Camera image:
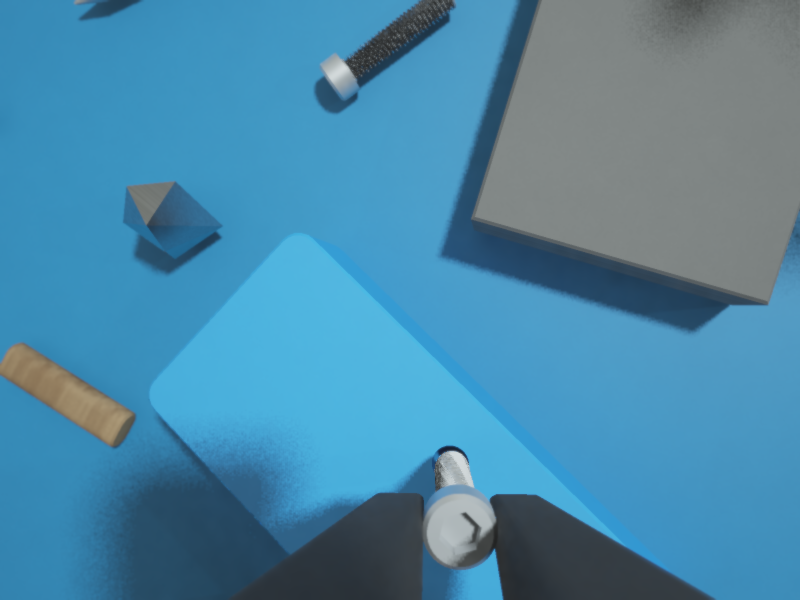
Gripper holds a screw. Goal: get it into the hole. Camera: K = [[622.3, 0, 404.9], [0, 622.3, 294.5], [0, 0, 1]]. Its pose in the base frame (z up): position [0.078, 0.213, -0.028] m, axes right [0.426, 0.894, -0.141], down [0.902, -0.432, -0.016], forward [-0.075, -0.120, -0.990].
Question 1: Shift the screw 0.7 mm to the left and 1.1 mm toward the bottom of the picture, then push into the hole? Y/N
No. Swing the screw's tail end 6 degrees to the left, pivoting on its tip. Then make that move, and guide it straight in.

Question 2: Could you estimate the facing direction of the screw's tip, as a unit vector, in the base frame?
[-0.04, -0.09, -1.00]

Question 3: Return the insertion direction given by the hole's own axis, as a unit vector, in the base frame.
[0.00, 0.00, -1.00]

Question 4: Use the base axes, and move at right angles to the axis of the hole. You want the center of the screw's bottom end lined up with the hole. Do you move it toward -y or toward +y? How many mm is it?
-y, 1.2 mm

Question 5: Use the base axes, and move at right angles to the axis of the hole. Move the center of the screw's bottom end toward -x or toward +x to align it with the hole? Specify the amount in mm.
+x, 0.7 mm

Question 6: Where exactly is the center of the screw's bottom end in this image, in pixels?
[451, 467]

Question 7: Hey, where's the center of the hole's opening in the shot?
[450, 464]

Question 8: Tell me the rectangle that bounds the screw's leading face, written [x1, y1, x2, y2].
[435, 450, 468, 484]

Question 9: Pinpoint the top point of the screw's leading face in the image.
[451, 450]

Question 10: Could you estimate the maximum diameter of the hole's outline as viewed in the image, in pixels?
38 px

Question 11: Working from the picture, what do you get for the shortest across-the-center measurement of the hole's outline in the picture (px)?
36 px

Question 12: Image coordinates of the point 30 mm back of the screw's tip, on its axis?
[459, 528]

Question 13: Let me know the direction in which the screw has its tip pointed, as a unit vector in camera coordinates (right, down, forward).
[0.04, 0.02, 1.00]

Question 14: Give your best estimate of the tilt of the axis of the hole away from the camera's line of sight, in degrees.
15 degrees

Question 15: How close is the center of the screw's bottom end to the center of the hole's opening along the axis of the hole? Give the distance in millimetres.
Can't tell exactly from nearly end-on: roughly 3 to 16 mm. A side view would help.

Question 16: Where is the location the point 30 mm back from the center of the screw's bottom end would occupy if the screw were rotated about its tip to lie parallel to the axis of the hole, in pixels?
[435, 529]

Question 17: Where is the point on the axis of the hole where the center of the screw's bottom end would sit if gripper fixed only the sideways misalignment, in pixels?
[447, 474]

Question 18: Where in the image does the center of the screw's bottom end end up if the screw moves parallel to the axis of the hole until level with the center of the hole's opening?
[454, 457]

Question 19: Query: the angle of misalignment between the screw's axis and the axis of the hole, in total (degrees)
6 degrees
